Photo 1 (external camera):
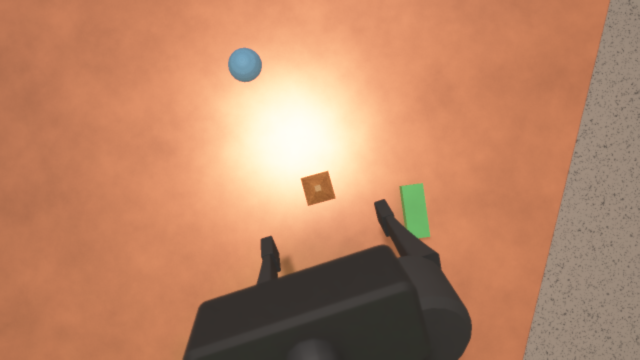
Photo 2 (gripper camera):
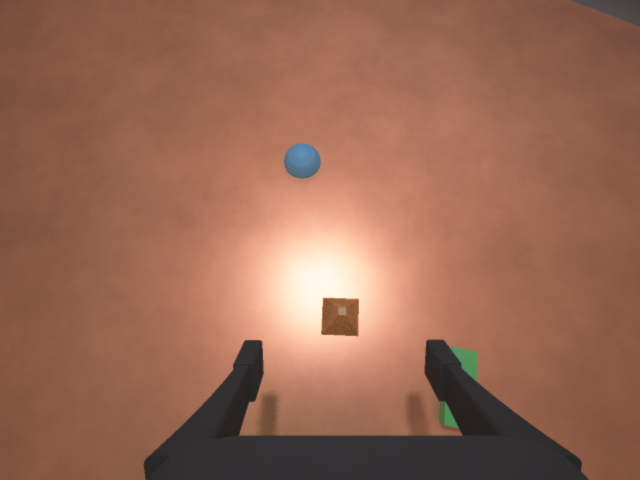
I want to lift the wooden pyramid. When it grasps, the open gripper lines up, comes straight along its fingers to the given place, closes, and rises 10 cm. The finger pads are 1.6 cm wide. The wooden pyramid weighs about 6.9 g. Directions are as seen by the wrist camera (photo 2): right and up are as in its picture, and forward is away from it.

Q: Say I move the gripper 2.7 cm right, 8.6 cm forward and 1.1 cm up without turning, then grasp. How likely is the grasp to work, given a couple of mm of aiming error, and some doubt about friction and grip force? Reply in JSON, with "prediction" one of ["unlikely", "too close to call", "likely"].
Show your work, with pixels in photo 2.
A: Open fingertips: (318, 302) and (425, 302)
Their height above the table: 2.1 cm
Way in: clear.
The fingers overlap it by 1.5 cm from their tips.
Width at the pads: 1.5 cm
Once gripped, the pads press on it about 20° from head-on.
Weight: about 6.9 g
Center of mass: (340, 314)
The pads can hold that.
Answer: {"prediction": "likely"}

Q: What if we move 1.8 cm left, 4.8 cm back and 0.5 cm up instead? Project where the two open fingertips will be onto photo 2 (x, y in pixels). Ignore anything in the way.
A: (192, 389) and (416, 389)

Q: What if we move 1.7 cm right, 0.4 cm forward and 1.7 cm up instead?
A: (297, 322) and (455, 321)
